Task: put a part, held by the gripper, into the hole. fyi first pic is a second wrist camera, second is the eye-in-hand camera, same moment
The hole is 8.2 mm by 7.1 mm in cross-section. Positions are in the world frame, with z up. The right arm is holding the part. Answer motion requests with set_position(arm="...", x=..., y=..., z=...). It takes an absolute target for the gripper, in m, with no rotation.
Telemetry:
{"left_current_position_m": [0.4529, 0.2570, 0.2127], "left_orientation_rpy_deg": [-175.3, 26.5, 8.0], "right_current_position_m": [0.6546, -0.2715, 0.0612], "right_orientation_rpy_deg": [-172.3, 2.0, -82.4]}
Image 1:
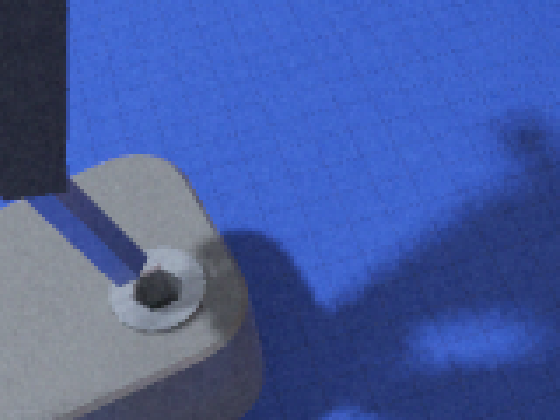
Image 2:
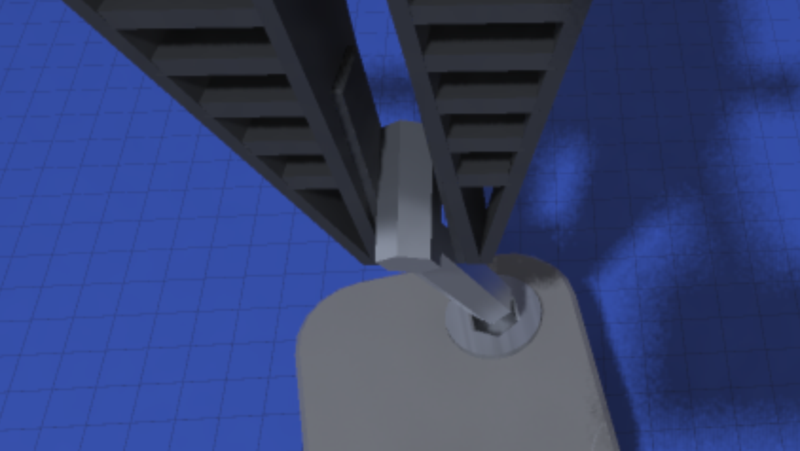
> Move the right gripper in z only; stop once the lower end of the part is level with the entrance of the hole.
set_position(arm="right", x=0.6546, y=-0.2715, z=0.0534)
